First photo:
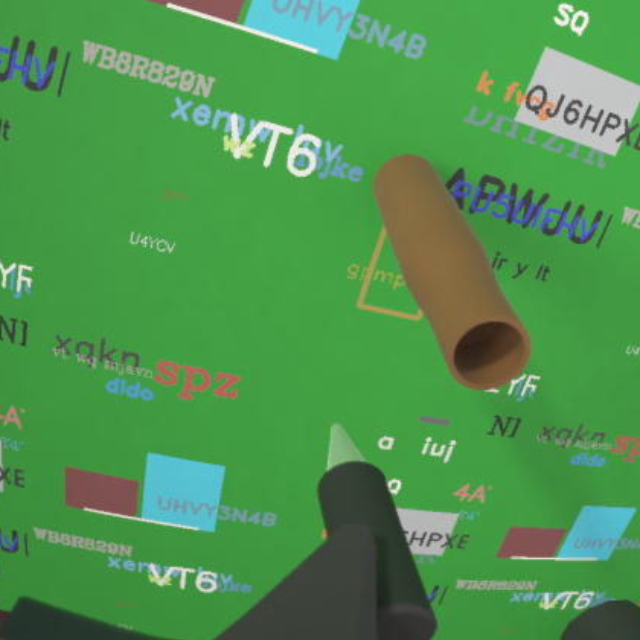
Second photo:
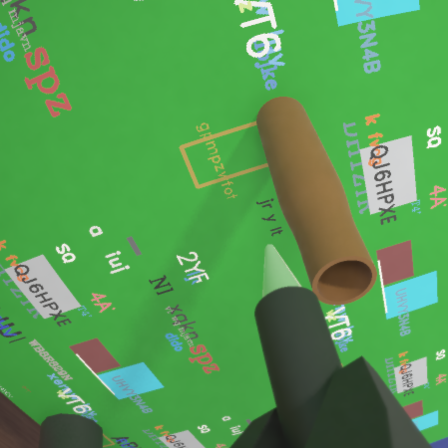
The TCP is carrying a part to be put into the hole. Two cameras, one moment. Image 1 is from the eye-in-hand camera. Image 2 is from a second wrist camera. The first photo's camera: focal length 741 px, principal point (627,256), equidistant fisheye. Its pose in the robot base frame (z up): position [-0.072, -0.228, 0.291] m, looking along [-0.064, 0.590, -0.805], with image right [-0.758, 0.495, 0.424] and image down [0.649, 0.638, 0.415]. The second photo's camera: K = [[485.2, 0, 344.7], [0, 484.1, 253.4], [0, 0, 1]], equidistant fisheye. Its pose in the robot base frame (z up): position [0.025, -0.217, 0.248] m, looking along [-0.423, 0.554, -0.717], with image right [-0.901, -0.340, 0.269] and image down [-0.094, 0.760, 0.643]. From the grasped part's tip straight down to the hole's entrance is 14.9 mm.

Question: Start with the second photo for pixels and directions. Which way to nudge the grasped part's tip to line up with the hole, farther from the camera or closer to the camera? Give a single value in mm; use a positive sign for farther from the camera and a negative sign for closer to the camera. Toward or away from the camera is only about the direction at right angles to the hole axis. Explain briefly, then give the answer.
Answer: The second photo: leading end at (269,247), hole at (345,281)
The first photo: leading end at (336,427), hole at (489,353)
Let g be the gap along the axis, d the offset away from the second photo's camera, and s the offset to the right in the second photo
s ≈ -17.2 mm
In the second photo it looks -14.8 mm out along the axis: 0.73 g + 0.68 d + 0.05 s = -14.8
In the first photo it looks -38.7 mm across the axis (right is positive): 0.74 d + 0.68 s = -38.7
Solving: g = 14.9 mm, d = -36.5 mm
Final answer: 36.5
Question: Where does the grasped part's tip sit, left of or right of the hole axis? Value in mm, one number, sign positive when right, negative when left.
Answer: -17.2
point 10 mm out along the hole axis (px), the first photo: (501,375)
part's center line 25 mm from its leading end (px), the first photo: (355,501)
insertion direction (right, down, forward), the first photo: [-0.42, -0.42, 0.80]
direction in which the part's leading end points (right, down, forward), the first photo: [-0.46, -0.41, 0.79]
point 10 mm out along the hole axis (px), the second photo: (353,303)
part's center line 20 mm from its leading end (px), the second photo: (285,306)
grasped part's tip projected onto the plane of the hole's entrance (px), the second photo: (261,213)
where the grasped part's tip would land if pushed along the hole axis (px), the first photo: (329,389)
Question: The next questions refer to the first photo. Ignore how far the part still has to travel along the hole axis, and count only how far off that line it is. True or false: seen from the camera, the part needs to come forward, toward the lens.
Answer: False
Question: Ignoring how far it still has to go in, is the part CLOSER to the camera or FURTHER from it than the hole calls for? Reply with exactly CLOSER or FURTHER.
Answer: CLOSER
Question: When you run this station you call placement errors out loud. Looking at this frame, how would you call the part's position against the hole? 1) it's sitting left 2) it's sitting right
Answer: 1
